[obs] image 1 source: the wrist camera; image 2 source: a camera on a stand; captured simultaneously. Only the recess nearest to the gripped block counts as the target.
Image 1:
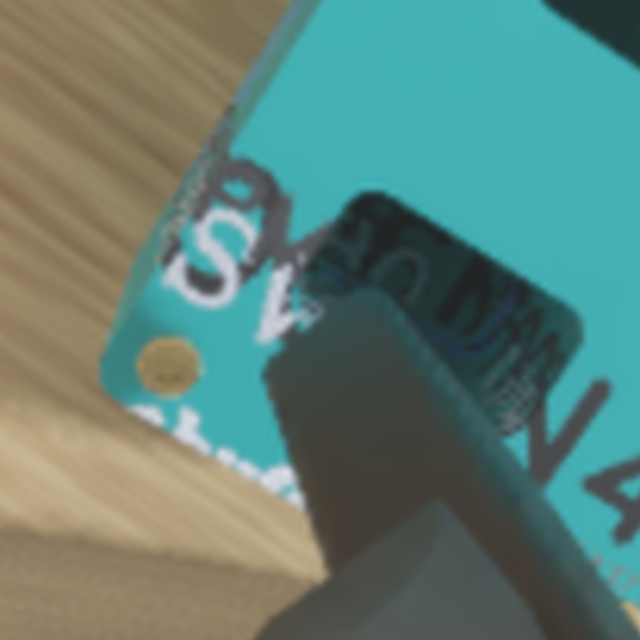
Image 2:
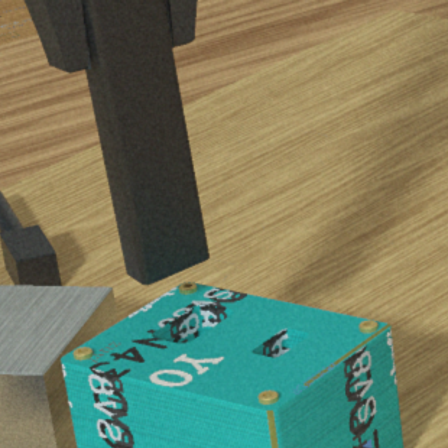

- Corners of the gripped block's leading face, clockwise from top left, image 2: (123, 272), (190, 244), (212, 258), (145, 286)
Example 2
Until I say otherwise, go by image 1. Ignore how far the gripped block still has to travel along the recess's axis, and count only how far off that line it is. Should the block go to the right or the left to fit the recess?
It should go to the right.
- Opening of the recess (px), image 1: (438, 317)
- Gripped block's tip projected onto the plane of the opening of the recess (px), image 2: (176, 318)
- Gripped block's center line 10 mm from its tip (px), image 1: (419, 468)
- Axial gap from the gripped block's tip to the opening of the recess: 0.017 m
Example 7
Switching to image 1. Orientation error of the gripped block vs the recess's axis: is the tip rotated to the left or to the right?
Left
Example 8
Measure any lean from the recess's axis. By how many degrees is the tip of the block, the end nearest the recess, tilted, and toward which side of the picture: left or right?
5° to the left
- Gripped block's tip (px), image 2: (168, 265)
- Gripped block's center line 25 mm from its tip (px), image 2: (154, 190)
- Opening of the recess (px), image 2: (193, 323)
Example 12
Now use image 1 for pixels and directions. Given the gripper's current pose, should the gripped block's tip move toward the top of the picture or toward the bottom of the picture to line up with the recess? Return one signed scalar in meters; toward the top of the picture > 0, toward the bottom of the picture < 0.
0.005
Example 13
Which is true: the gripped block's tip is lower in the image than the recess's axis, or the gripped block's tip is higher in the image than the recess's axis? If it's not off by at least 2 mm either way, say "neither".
Lower
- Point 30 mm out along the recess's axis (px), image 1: (472, 407)
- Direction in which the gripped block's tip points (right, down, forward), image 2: [0.08, 0.83, 0.55]
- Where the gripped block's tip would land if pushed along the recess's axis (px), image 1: (386, 375)
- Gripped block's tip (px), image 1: (398, 430)
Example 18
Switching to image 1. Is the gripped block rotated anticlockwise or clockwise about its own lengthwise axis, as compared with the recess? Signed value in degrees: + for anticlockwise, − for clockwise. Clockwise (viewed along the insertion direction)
-20
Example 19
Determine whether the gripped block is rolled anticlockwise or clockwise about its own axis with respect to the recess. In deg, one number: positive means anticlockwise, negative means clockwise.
-20
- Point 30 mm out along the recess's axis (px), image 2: (178, 231)
